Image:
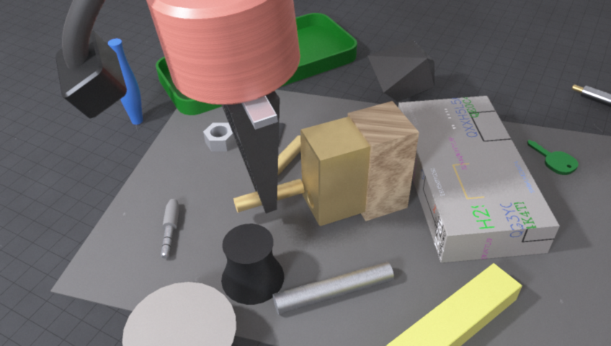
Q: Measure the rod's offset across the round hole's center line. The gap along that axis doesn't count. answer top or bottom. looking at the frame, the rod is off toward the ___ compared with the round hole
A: top
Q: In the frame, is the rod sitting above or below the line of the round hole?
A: Above
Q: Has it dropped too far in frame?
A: No
